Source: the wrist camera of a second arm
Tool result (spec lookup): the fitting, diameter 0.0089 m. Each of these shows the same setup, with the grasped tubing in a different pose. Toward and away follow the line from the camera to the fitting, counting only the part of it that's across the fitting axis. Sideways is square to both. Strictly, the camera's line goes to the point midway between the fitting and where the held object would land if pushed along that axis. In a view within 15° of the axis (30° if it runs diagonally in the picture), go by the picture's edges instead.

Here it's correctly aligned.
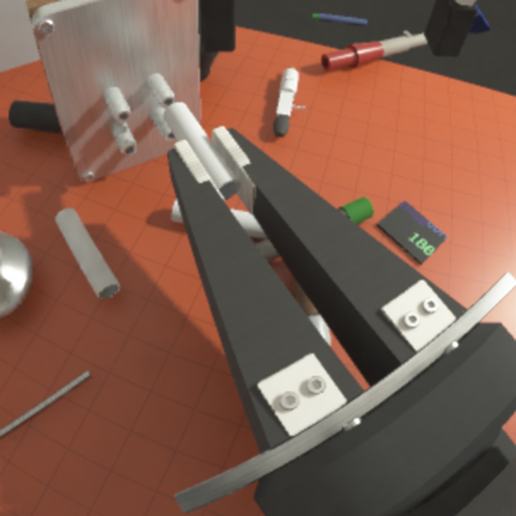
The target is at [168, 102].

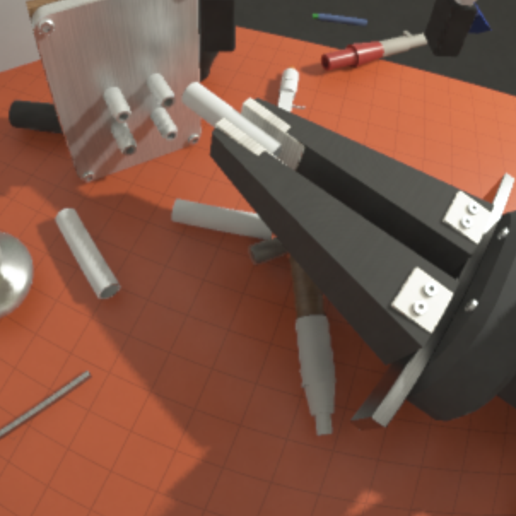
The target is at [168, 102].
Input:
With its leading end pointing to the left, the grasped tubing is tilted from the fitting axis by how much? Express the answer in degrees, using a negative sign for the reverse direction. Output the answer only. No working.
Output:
15
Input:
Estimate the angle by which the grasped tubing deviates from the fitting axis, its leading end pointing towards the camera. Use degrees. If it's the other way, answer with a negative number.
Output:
14
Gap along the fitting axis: 3.0 mm

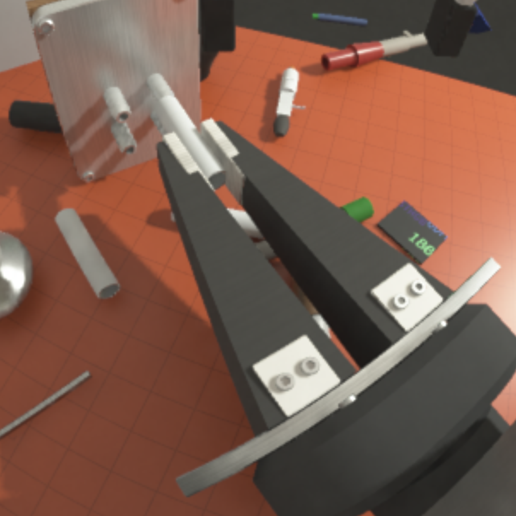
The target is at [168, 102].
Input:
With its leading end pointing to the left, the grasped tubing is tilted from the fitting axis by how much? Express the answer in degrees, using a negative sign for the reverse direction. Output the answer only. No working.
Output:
0
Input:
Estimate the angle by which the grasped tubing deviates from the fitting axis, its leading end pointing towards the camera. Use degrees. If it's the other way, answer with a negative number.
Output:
0
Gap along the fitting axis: 1.3 mm

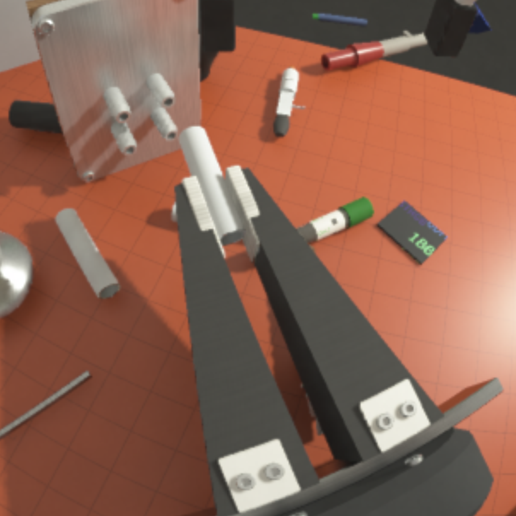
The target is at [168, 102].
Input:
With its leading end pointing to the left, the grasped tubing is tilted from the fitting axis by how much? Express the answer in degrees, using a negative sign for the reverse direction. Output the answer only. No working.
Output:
-11
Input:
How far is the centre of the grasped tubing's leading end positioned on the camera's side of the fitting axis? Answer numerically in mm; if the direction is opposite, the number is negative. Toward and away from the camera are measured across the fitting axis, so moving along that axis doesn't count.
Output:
1.6
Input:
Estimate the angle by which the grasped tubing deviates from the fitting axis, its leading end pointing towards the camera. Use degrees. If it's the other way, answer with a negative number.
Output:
3
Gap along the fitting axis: 25.5 mm
